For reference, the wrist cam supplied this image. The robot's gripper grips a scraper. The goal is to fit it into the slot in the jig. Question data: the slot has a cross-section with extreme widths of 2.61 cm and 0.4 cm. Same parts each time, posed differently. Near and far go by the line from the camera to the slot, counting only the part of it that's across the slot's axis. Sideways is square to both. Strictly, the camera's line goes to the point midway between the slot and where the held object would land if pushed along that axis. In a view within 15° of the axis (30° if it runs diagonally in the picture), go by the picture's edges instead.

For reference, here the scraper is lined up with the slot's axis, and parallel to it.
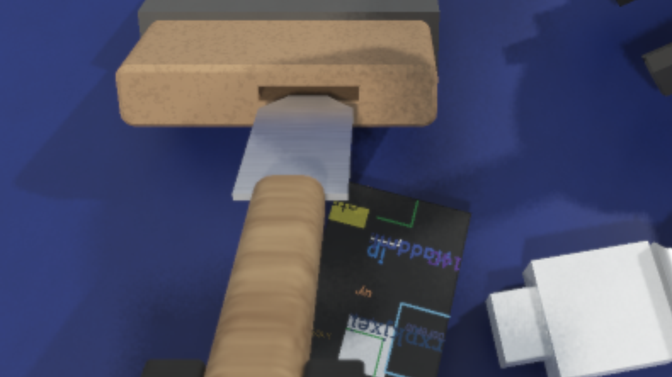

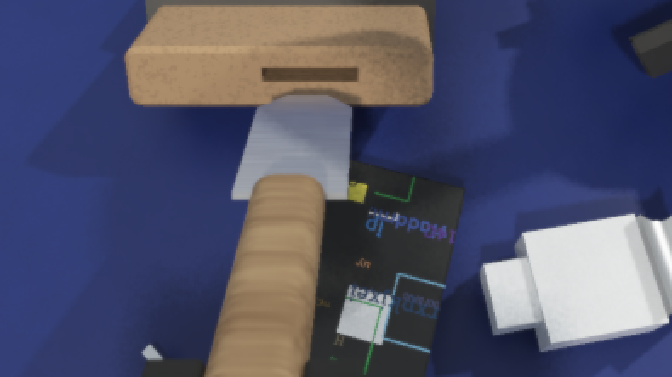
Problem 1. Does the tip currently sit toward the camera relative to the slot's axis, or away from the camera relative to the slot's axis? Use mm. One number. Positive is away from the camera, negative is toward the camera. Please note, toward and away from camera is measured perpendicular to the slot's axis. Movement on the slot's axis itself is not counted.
0.4

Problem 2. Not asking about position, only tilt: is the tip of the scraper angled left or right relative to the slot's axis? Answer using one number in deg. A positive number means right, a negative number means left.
0
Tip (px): (307, 96)

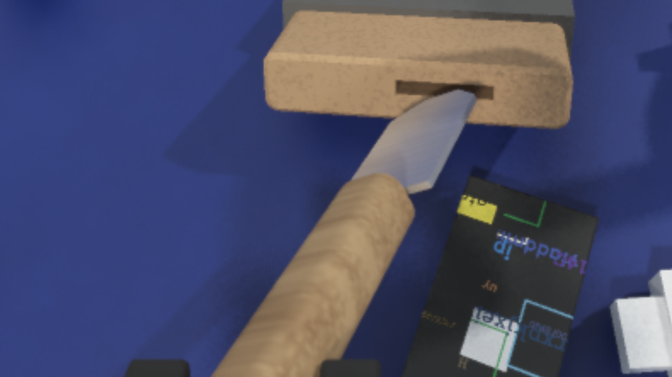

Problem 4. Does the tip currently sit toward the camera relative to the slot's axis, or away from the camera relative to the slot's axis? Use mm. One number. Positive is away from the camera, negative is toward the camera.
-5.2

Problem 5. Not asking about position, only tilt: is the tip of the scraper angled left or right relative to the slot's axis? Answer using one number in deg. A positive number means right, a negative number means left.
11
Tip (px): (441, 96)

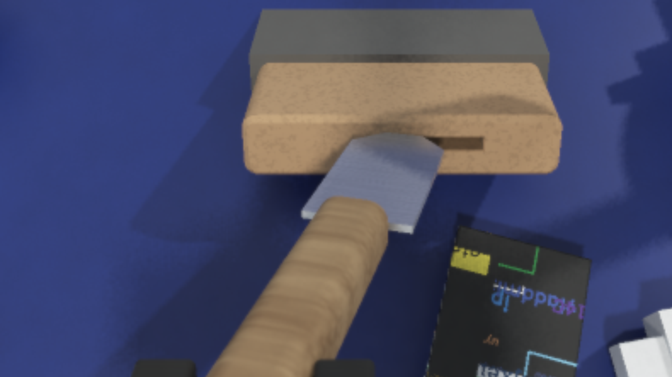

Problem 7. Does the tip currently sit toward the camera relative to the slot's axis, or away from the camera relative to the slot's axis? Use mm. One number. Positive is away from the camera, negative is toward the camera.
-4.2

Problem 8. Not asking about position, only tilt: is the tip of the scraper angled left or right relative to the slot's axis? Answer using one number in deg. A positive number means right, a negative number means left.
13
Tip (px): (404, 135)

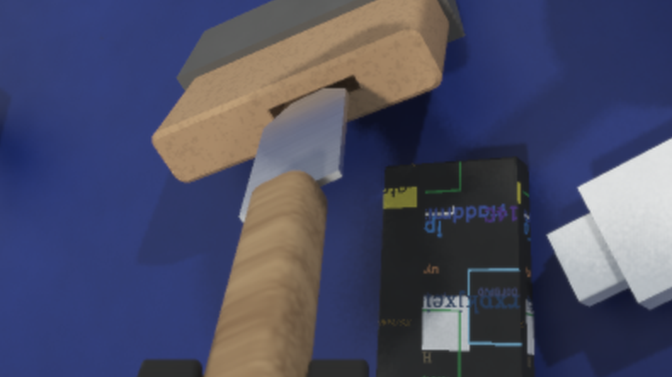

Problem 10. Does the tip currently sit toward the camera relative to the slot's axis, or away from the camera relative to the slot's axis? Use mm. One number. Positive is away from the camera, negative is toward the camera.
-1.3

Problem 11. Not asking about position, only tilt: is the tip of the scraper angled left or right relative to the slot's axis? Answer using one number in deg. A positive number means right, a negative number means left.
-6
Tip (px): (308, 97)

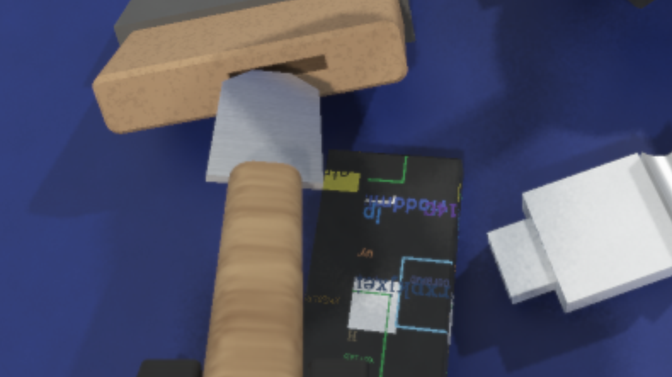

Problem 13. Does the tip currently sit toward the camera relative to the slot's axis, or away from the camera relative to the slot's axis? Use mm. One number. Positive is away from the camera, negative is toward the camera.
-2.5

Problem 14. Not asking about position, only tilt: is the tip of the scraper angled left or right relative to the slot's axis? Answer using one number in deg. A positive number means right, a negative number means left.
-6
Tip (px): (271, 73)

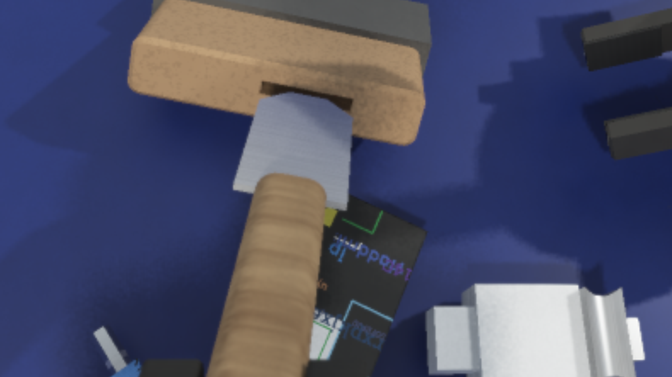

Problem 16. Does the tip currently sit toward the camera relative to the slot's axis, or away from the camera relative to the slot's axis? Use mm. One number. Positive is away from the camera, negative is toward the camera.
-9.0

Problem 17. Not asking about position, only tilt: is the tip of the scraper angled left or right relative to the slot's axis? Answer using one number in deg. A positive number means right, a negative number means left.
0
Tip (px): (308, 97)

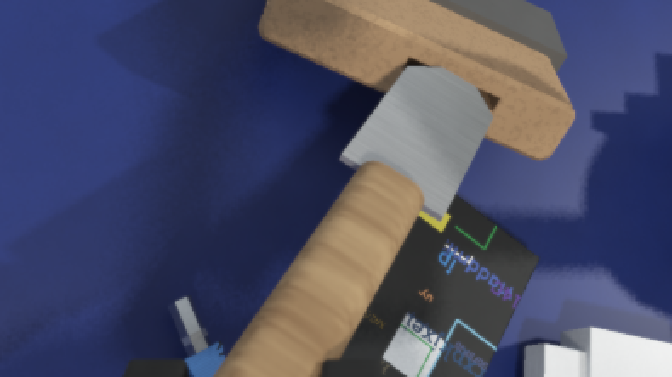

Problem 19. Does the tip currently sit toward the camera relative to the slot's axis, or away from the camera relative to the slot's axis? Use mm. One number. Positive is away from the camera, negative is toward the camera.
-3.4

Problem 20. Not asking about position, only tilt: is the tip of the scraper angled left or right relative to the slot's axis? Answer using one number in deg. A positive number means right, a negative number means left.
23
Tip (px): (458, 78)
